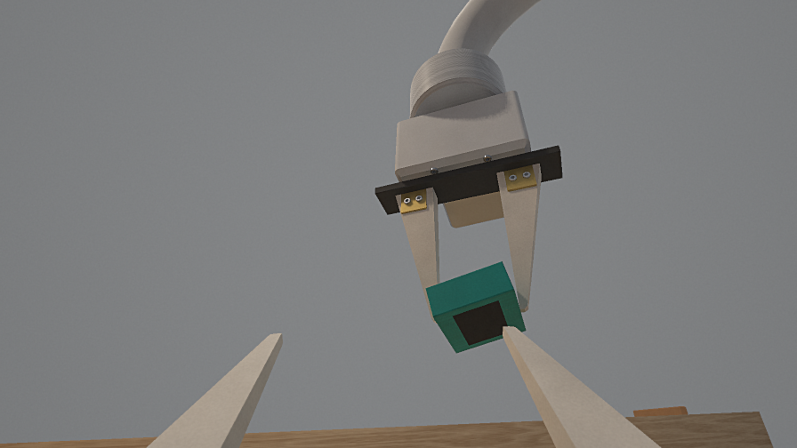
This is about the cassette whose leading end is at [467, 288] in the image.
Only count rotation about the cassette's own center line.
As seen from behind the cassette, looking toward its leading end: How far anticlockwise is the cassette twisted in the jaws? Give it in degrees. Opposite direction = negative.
-12
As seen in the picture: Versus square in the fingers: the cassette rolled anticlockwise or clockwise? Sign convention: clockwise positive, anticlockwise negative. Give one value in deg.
-12
